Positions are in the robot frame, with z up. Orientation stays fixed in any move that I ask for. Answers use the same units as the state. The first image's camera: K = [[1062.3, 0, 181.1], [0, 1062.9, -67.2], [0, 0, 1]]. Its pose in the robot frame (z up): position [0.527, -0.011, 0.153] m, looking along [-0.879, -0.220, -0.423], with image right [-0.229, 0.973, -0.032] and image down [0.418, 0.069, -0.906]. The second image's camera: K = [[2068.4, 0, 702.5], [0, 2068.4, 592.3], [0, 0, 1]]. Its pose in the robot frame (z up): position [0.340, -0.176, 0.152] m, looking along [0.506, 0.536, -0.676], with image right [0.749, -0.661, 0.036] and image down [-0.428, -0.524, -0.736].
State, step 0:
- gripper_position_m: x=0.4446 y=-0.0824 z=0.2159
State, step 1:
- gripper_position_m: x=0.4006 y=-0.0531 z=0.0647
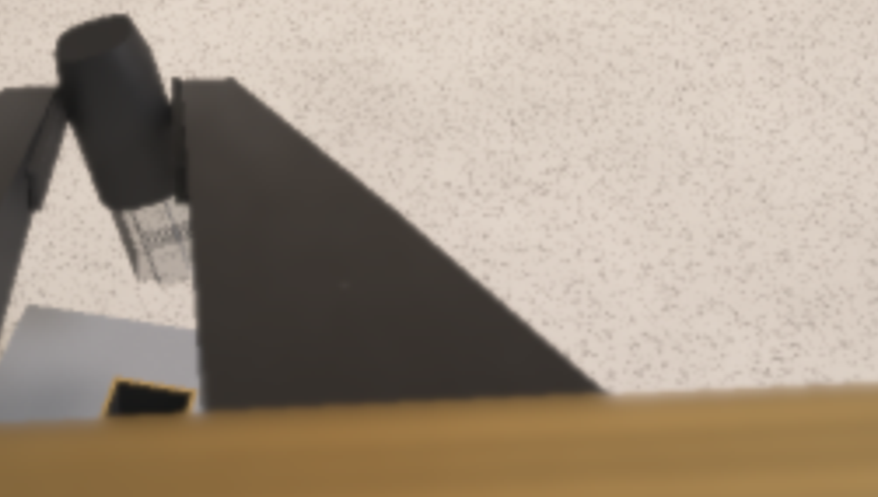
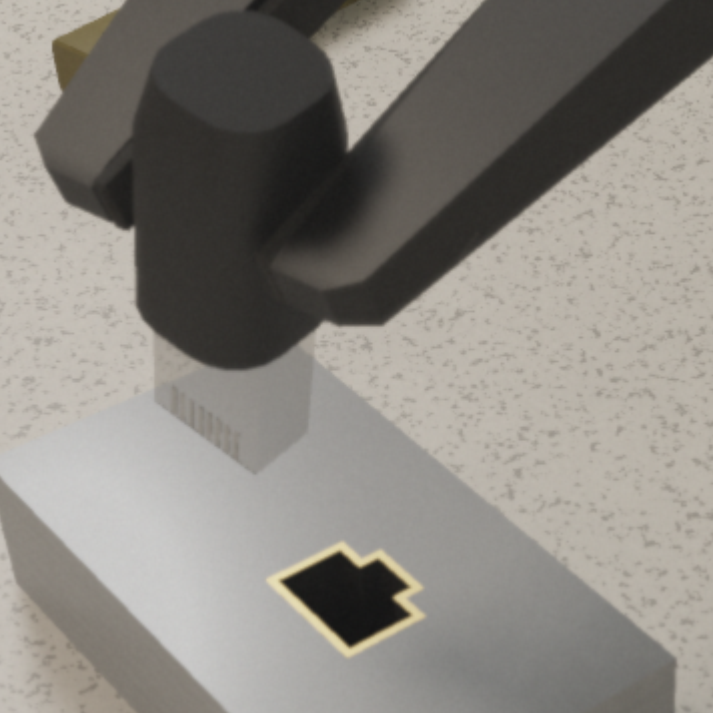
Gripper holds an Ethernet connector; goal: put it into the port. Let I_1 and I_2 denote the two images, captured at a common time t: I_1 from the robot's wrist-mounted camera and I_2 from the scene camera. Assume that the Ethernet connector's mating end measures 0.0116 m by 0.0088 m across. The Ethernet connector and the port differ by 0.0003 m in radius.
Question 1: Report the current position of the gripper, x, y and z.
x=0.4006 y=-0.0531 z=0.0647
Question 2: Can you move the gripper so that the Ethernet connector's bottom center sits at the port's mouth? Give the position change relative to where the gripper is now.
x=0.0073 y=-0.0033 z=-0.0232
